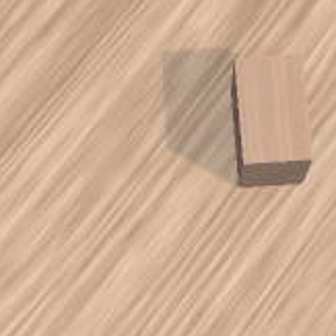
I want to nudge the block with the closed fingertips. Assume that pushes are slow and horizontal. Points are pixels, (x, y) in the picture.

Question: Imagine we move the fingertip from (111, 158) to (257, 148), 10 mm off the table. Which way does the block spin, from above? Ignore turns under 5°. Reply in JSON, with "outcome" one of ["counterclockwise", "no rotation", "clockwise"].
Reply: {"outcome": "counterclockwise"}

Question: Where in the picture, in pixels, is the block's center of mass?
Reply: (269, 122)
